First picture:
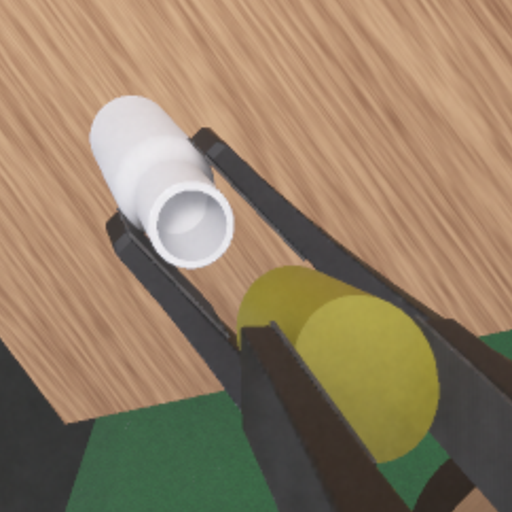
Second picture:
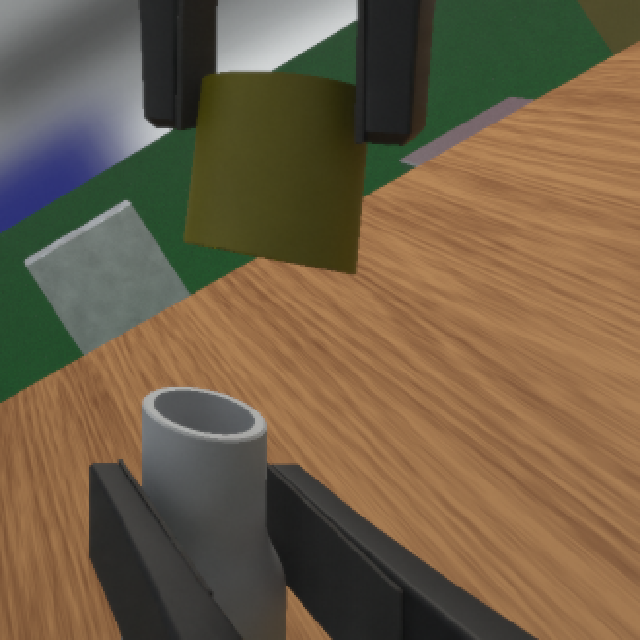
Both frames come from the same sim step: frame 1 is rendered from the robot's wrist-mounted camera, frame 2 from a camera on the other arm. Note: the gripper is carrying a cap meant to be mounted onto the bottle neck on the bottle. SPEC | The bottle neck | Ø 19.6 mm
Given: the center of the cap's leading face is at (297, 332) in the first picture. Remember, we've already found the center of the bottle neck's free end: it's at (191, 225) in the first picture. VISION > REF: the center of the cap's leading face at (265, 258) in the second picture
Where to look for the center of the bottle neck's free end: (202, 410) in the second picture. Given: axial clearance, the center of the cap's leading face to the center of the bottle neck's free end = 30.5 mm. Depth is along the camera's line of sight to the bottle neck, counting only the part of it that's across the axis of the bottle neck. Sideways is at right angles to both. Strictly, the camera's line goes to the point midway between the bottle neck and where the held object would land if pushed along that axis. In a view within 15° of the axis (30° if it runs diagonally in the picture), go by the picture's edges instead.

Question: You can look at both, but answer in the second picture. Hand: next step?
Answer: Tilt the cap's tail end 5 degrees left and 13 degrees to the near side, pivoting on its leading end. Shift the cap 8.9 mm left and 11.5 mm to the far side. Then slide it straight on.
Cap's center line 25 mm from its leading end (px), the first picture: (359, 373)
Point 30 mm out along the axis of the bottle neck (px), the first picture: (234, 287)
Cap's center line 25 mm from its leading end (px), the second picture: (281, 99)
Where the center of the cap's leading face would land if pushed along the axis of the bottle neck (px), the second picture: (262, 454)
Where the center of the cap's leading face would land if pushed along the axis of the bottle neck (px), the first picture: (243, 262)
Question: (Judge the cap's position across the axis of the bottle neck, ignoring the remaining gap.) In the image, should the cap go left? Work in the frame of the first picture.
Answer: Yes
